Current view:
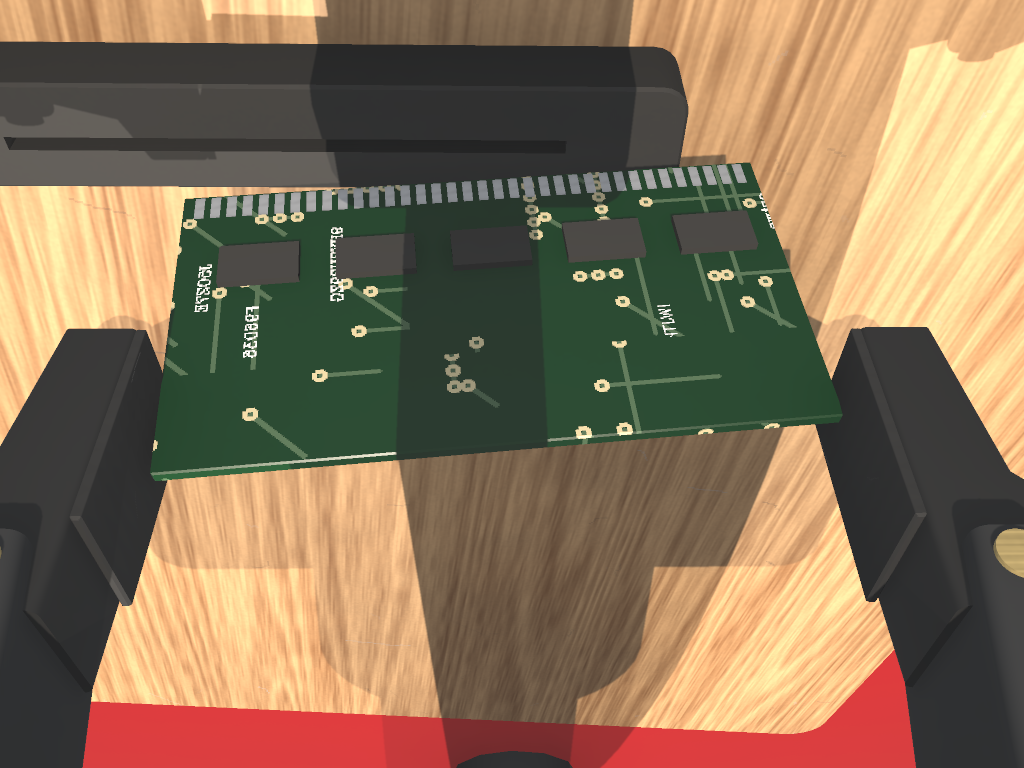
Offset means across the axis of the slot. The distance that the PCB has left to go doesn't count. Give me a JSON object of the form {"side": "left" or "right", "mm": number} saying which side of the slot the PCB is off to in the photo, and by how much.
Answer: {"side": "right", "mm": 24.8}
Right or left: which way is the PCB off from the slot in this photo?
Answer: It's off to the right.
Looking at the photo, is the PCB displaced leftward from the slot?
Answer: No
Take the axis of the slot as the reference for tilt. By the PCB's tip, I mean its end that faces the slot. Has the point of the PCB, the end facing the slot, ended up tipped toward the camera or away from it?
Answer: Toward the camera
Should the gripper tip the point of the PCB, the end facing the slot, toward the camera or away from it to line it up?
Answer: Away from it
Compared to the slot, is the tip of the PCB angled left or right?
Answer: Left.
